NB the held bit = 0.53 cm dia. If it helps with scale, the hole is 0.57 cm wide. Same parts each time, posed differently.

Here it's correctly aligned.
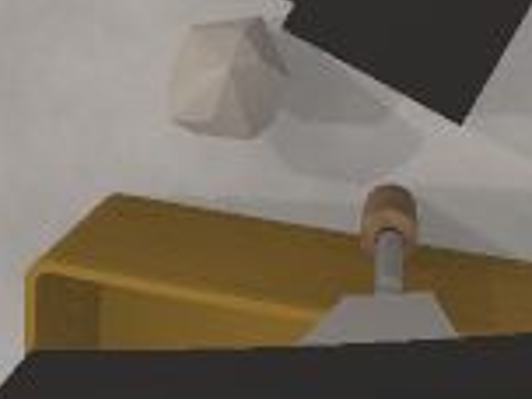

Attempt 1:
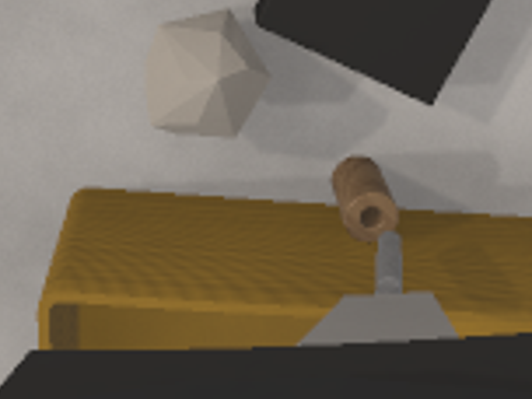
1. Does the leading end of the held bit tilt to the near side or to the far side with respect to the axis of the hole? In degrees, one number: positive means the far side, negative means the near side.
13
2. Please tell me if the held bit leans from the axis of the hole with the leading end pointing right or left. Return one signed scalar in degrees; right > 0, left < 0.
7
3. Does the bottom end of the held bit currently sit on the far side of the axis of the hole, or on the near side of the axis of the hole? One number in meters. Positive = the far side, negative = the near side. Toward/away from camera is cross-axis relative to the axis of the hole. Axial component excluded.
-0.0008
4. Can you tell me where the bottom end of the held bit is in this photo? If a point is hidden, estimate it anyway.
(389, 241)
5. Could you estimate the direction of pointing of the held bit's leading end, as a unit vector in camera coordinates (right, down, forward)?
[0.02, -0.25, 0.97]

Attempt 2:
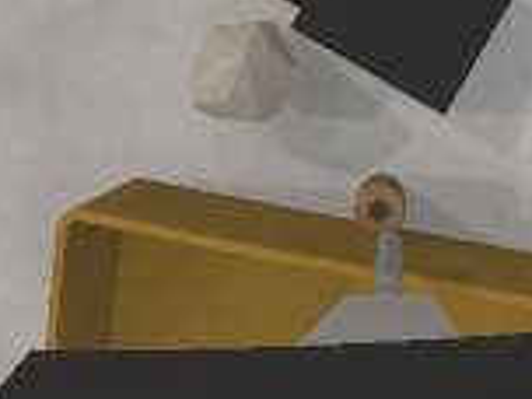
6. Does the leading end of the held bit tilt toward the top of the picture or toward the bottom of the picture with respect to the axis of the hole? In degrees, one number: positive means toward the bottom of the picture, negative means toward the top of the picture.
-7
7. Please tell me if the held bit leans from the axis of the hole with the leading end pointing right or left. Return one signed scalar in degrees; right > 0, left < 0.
0
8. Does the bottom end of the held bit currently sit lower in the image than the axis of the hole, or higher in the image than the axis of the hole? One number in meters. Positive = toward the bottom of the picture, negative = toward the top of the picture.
0.0015
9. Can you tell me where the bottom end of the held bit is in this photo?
(389, 241)
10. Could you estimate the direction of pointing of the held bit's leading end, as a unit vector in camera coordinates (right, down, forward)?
[0.02, -0.25, 0.97]

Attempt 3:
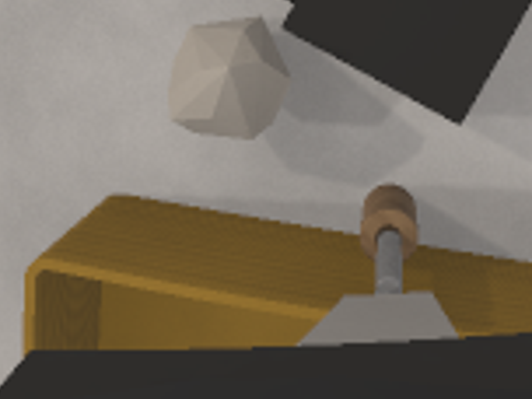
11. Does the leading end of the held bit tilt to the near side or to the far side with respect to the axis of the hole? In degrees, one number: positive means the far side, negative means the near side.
-1
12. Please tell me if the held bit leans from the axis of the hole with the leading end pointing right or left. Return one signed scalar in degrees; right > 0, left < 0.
0
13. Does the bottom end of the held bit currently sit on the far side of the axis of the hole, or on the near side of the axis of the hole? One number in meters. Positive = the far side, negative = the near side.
0.0001
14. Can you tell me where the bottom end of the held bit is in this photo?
(389, 241)
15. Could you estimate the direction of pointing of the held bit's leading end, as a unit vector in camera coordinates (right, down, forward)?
[0.02, -0.25, 0.97]

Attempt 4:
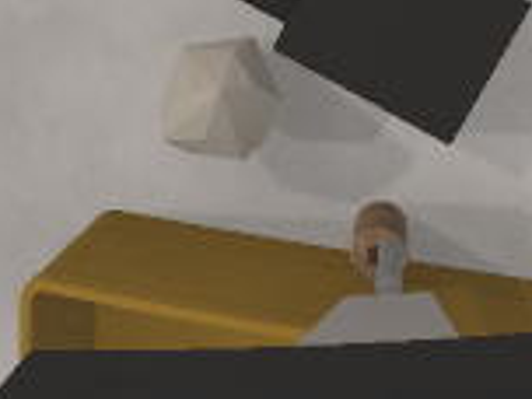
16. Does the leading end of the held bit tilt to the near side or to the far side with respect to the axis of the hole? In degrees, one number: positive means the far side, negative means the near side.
1
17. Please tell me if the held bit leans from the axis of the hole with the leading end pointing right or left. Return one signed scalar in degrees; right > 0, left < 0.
0
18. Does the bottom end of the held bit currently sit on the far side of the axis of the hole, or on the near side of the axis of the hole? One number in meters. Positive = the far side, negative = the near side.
-0.0040
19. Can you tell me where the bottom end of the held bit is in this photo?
(390, 245)
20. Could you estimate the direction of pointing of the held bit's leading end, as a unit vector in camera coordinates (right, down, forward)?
[0.02, -0.23, 0.97]

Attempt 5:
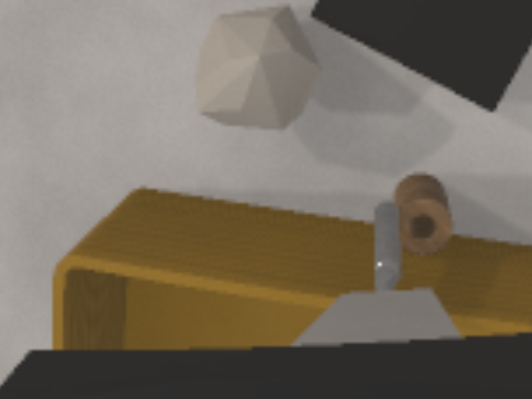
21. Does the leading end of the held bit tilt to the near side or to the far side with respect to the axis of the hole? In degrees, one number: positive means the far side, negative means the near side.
-7
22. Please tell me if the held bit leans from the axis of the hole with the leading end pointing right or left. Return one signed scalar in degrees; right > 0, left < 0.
0
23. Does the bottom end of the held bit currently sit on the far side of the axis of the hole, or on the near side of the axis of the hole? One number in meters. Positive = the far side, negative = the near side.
-0.0045
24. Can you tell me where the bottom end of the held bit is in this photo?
(386, 211)
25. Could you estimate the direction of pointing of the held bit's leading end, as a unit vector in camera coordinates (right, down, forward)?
[0.00, -0.37, 0.93]

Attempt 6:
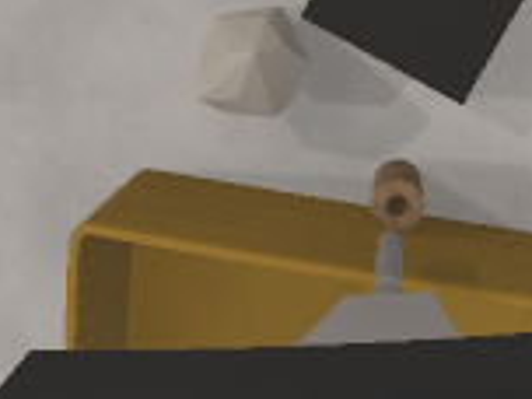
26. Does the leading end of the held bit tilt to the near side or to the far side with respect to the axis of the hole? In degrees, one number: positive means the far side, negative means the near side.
0
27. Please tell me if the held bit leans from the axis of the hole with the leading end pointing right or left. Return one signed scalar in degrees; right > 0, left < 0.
0
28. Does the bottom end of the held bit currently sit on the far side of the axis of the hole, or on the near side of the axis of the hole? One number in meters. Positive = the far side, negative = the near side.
0.0010
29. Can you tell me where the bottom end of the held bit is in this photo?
(389, 241)
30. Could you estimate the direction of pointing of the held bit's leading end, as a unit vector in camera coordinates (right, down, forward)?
[0.02, -0.25, 0.97]

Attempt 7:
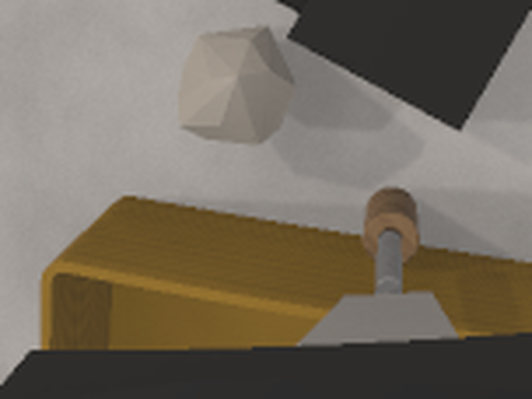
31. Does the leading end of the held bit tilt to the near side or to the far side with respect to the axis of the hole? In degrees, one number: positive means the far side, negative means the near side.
0
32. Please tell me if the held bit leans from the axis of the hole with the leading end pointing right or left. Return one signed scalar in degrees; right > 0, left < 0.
0
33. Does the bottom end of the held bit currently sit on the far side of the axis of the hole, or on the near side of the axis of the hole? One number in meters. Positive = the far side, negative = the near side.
-0.0029
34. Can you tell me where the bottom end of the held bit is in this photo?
(389, 241)
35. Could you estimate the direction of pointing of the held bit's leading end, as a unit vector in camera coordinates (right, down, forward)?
[0.02, -0.25, 0.97]
